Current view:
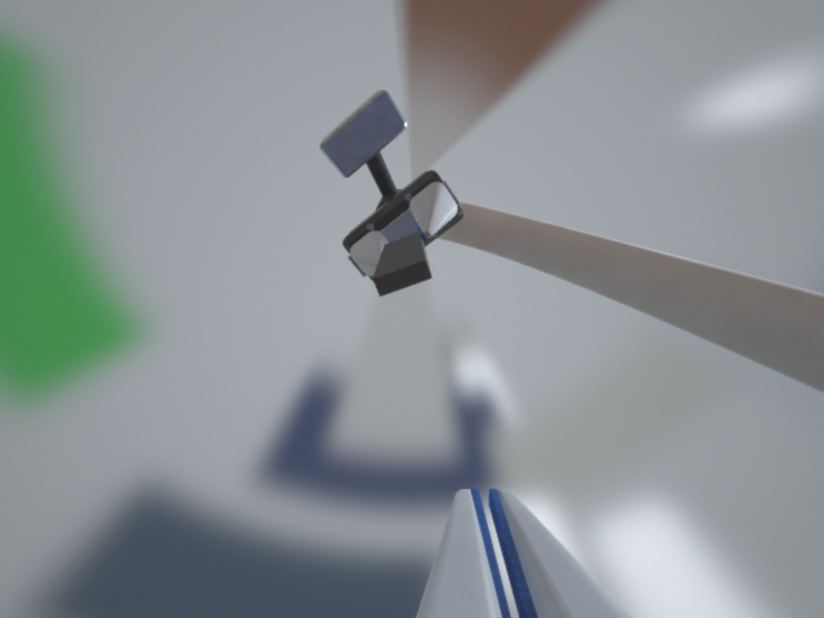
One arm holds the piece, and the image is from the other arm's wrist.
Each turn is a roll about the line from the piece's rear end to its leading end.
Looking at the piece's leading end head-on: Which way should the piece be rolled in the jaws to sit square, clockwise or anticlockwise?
anticlockwise

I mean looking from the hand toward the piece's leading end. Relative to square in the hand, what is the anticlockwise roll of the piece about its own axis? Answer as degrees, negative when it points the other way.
+16.7

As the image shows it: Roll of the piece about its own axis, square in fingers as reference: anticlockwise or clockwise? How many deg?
16.7° clockwise
